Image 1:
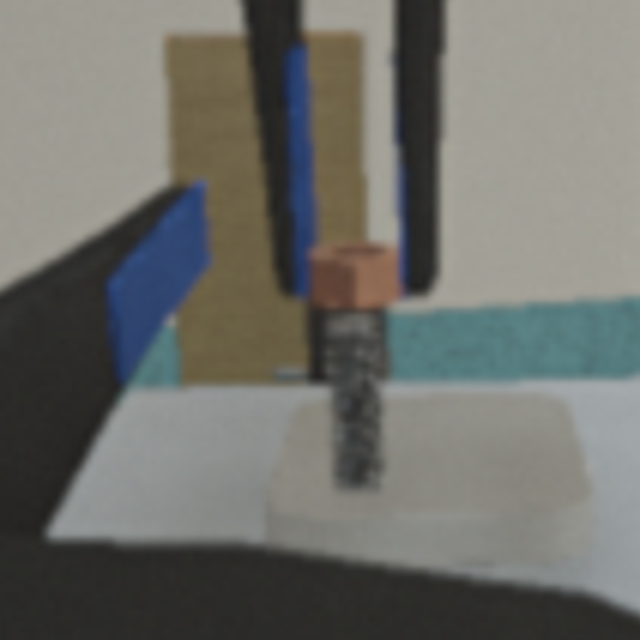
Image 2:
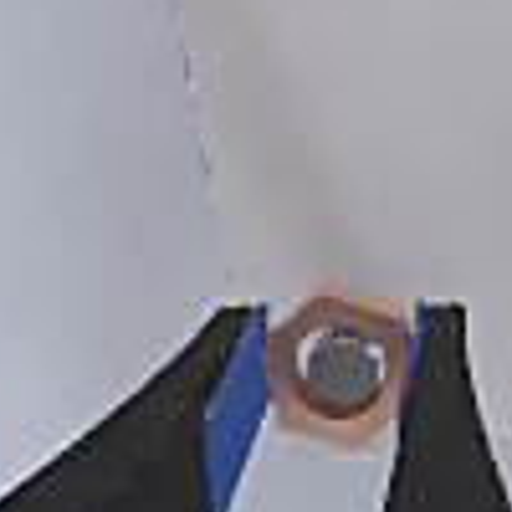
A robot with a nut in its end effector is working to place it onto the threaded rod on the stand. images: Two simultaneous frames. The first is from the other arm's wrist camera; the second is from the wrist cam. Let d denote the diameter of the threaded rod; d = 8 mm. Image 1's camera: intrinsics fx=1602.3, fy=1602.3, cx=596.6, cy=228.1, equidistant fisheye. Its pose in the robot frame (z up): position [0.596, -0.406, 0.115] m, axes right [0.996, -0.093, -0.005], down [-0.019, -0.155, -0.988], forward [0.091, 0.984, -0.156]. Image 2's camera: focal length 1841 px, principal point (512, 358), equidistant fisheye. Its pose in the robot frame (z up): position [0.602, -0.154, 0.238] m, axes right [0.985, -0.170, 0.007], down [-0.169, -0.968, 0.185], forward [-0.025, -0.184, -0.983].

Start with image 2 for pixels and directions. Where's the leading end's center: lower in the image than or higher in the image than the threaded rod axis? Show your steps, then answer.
Leading end at (344, 356), threaded rod at (344, 379)
Gap along the axis ≈ 2.6 mm
Pushed straight on, it lands at (346, 351)
Its miss has a component of 28.4 px toward the top of the picture
Scale that way ≈ 10.42 px/mm
Offset = 28.4 / 10.42 = 2.7 mm
Answer: Higher

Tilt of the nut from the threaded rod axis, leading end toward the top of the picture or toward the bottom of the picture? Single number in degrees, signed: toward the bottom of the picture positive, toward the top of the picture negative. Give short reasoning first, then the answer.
Leading end at (344, 356)
10 mm back along its center line: (335, 381)
If it were straight, that would be at (334, 377)
The difference has a component of 4.2 px toward the bottom of the picture
At about 11.22 px/mm, that's 4.2 / 11.22 = 0.4 mm
Its tail end leans asin(0.4 / 10) = 2° that way, so its leading end points toward the top of the picture
Answer: -2

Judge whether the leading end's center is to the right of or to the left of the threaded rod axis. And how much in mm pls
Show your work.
Leading end at (344, 356), threaded rod at (344, 379)
Gap along the axis ≈ 2.6 mm
Pushed straight on, it lands at (346, 351)
Its miss has a component of 2.7 px to the right
Scale that way ≈ 10.56 px/mm
Offset = 2.7 / 10.56 = 0.3 mm
Answer: 0.3 mm right

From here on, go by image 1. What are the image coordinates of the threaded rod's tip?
(352, 320)

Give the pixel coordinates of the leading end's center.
(358, 298)

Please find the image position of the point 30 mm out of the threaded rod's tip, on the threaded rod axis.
(346, 107)

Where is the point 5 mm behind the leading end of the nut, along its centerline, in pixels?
(356, 263)

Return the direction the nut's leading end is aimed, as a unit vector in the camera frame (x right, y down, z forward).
[0.01, 0.98, 0.19]

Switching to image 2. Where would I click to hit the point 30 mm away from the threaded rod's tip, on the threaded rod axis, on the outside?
(313, 454)

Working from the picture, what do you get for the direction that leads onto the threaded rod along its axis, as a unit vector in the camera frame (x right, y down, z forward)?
[-0.01, -0.19, 0.98]

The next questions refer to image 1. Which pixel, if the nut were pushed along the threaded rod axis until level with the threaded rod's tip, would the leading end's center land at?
(358, 316)

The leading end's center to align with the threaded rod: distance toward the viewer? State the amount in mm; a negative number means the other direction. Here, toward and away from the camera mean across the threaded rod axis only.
2.6

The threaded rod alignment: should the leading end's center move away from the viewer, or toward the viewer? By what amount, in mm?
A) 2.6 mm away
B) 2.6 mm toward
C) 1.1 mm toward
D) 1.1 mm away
B
